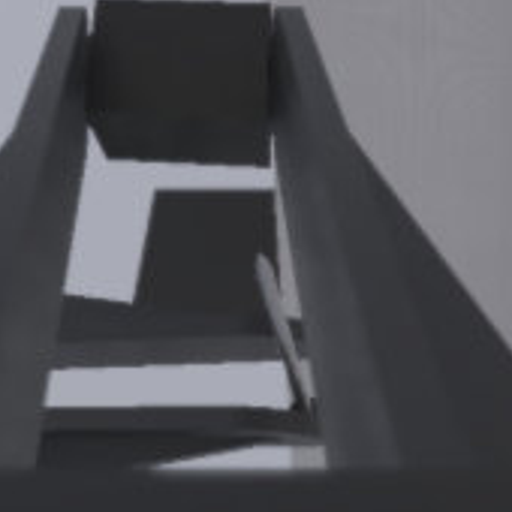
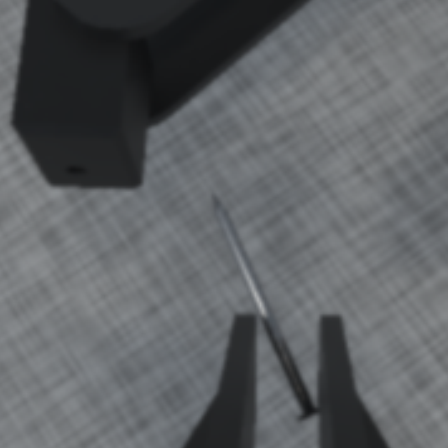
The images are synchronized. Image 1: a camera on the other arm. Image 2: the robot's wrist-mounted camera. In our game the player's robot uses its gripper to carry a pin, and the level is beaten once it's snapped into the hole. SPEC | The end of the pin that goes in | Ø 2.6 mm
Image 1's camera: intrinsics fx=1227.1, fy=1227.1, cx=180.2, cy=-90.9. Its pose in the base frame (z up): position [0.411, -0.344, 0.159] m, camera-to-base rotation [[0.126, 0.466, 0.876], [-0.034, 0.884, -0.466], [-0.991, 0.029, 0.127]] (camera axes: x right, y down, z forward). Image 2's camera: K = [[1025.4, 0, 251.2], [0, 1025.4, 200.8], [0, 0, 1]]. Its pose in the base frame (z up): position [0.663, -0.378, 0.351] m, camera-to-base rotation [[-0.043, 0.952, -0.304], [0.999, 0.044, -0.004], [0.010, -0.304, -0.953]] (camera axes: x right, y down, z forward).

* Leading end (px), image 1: (259, 253)
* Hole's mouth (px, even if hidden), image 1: (212, 106)
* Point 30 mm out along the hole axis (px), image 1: (222, 158)
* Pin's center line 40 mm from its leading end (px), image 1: (302, 402)
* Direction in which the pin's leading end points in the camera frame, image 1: [-0.22, -0.80, -0.55]
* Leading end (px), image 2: (212, 193)
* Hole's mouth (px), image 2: (75, 170)
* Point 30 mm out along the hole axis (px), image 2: (57, 338)
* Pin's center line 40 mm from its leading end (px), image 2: (302, 396)
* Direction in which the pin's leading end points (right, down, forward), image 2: [-0.41, -0.90, 0.15]
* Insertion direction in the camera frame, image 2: [0.04, -0.94, 0.34]
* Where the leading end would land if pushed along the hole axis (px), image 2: (212, 192)
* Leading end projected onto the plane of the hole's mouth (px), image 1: (259, 252)

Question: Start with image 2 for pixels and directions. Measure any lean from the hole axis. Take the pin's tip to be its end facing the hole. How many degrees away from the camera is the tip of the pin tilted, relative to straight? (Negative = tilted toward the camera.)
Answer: -7°

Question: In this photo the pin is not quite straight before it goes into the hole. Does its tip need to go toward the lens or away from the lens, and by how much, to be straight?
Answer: Away from the lens, 7°

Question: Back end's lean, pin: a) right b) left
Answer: a

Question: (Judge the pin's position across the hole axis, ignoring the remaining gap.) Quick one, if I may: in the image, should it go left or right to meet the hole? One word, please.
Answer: left

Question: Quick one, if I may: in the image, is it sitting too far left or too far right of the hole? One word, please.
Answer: right

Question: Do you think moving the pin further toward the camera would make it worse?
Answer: No

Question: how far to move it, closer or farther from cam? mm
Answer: closer, 5.1 mm

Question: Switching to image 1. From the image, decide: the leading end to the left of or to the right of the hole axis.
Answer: Right

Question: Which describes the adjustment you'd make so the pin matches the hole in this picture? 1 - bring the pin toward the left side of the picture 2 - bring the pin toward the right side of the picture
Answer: 1

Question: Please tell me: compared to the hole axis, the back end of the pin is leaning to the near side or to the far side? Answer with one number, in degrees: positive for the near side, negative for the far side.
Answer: 28

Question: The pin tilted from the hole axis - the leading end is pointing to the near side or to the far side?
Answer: Far side
